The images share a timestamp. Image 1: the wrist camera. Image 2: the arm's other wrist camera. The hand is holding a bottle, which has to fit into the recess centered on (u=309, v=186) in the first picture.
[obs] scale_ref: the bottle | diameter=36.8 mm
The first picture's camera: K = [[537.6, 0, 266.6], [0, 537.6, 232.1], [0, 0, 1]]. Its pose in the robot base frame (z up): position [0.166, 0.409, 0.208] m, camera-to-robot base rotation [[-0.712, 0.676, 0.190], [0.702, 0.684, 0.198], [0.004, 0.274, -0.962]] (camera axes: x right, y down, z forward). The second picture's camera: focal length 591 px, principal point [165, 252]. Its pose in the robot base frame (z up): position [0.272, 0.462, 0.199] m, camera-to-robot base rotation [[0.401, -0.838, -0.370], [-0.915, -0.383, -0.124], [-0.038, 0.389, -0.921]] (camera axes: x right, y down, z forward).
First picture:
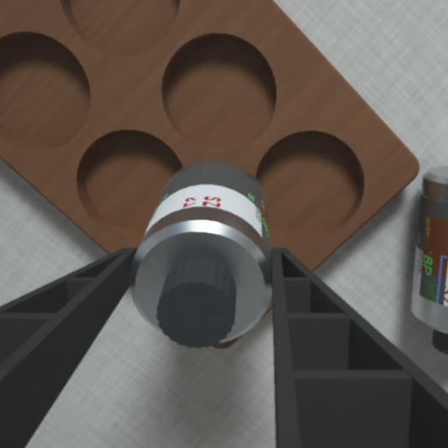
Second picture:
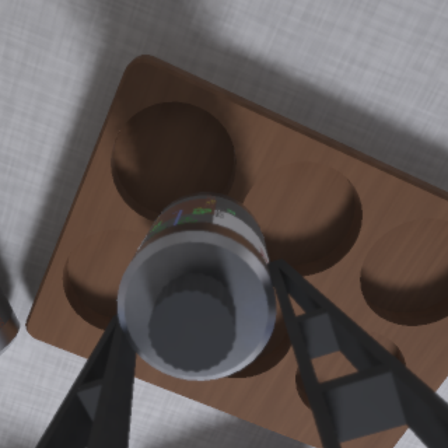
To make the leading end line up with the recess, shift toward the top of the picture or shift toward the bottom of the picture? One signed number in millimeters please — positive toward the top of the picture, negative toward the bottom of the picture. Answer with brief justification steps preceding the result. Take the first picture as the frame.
Leading end at [214, 208], recess at [309, 186]
Gap along the axis ≈ 10.0 mm
Pushed straight in, it lands at [217, 201]
Its miss has a component of 15.4 px toward the bottom of the picture
Scale that way ≈ 2.69 px/mm
Offset = 15.4 / 2.69 = 5.7 mm
Answer: 5.7
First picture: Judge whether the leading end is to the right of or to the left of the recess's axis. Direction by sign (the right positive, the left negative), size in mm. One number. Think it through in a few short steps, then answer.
Leading end at [214, 208], recess at [309, 186]
Gap along the axis ≈ 10.0 mm
Pushed straight in, it lands at [217, 201]
Its miss has a component of 92.1 px to the left
Scale that way ≈ 2.74 px/mm
Offset = 92.1 / 2.74 = 33.6 mm
Answer: -33.6
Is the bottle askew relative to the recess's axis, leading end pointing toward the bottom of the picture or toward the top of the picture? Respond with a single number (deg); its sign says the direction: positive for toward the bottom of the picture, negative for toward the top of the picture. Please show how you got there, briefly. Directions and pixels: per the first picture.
Leading end at [214, 208]
50 mm back along its center line: [202, 278]
If it were straight, that would be at [197, 252]
The difference has a component of 26.4 px toward the bottom of the picture
At about 3.61 px/mm, that's 26.4 / 3.61 = 7.3 mm
Its tail end leans asin(7.3 / 50) = 8° that way, so its leading end points toward the top of the picture
Answer: -8
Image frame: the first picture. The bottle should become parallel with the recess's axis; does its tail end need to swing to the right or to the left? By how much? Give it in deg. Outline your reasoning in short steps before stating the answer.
Leading end at [214, 208]
50 mm back along its center line: [202, 278]
If it were straight, that would be at [197, 252]
The difference has a component of 3.6 px to the right
At about 3.82 px/mm, that's 3.6 / 3.82 = 0.9 mm
Its tail end leans asin(0.9 / 50) = 1° that way, so its leading end points to the left
Answer: Left, 1°
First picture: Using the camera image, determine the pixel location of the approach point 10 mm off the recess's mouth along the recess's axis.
[311, 191]
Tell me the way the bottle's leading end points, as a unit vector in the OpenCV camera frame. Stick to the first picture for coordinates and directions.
[-0.02, -0.41, 0.91]
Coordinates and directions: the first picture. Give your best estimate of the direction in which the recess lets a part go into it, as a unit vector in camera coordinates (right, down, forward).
[0.00, -0.27, 0.96]
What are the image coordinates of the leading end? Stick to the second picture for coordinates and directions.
[206, 247]
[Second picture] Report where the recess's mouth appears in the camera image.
[119, 283]
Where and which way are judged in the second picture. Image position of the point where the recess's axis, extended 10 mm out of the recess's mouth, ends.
[116, 296]
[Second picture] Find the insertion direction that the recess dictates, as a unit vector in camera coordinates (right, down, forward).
[0.04, -0.39, 0.92]
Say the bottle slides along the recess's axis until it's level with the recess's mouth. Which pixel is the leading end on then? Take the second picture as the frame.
[205, 236]
